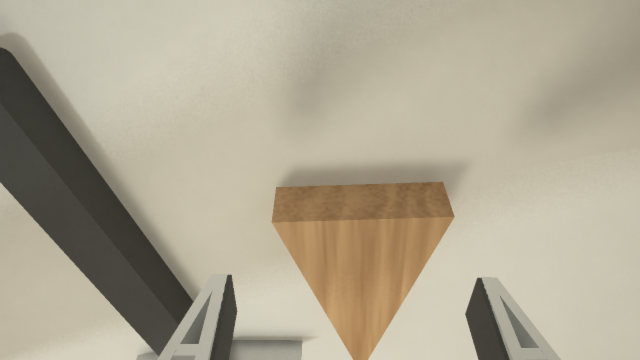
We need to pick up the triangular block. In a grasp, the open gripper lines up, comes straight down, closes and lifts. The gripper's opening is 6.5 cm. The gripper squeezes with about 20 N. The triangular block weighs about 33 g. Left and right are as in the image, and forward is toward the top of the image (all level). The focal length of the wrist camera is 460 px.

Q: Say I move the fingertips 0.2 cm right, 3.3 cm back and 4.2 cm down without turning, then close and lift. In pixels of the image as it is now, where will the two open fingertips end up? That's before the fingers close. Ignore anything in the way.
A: (266, 261) and (432, 263)

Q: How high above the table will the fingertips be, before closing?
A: 1.0 cm

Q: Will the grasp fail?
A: No
